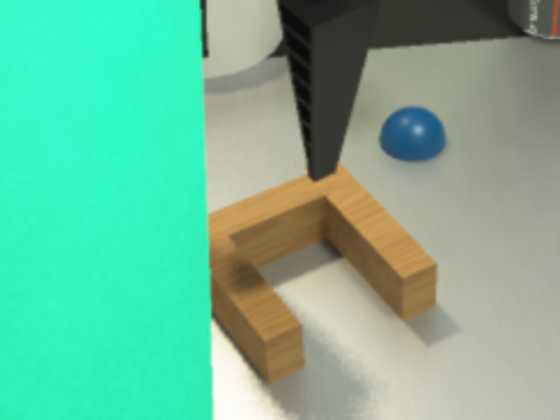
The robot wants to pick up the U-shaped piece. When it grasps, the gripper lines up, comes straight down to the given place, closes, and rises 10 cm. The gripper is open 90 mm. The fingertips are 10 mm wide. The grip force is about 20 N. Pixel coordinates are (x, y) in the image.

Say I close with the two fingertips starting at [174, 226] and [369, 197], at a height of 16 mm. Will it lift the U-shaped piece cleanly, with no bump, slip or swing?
No.
